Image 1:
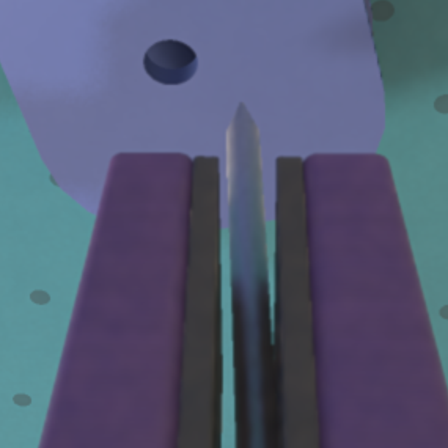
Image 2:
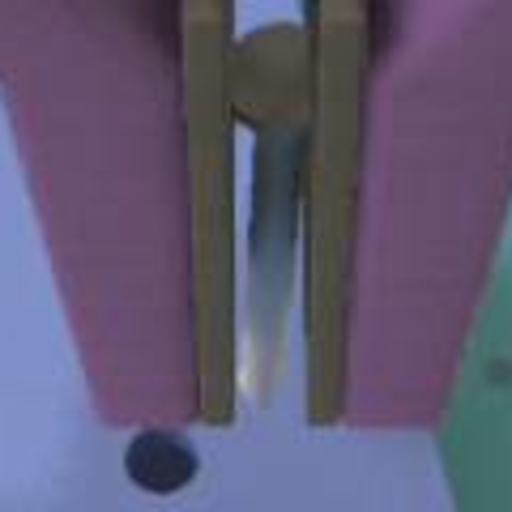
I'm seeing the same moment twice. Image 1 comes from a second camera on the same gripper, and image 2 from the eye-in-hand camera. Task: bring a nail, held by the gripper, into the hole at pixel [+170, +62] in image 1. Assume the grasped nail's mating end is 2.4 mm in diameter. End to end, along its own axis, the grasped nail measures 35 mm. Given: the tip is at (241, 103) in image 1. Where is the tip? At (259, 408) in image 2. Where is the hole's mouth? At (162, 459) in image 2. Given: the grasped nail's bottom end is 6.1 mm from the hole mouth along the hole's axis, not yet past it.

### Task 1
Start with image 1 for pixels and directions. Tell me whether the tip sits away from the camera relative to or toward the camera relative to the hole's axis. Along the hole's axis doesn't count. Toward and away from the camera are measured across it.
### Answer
toward
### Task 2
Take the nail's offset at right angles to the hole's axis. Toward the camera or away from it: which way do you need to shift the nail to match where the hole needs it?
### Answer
Away
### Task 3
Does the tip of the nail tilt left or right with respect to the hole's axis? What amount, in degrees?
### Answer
left, 2°
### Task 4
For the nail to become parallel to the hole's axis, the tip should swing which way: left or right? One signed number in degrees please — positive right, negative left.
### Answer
2
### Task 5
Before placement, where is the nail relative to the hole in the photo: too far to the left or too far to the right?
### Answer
It's too far to the right.
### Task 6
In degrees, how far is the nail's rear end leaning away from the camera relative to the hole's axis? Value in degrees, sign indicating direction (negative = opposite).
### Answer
1
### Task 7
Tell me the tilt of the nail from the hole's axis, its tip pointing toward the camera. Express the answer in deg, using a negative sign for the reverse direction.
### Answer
1
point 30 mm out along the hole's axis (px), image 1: (145, 341)
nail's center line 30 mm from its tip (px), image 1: (256, 430)
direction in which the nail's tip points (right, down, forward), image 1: [0.07, -0.60, 0.80]
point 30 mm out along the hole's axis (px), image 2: (138, 192)
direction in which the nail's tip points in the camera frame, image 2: [-0.03, 0.50, 0.87]
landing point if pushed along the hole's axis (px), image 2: (259, 453)
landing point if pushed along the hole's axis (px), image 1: (241, 58)
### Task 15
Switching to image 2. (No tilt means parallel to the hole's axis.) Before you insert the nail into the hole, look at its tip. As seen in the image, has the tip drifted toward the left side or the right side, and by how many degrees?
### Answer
The left side, 2 degrees
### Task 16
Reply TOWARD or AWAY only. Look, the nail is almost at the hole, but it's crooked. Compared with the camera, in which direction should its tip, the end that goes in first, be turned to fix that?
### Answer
TOWARD
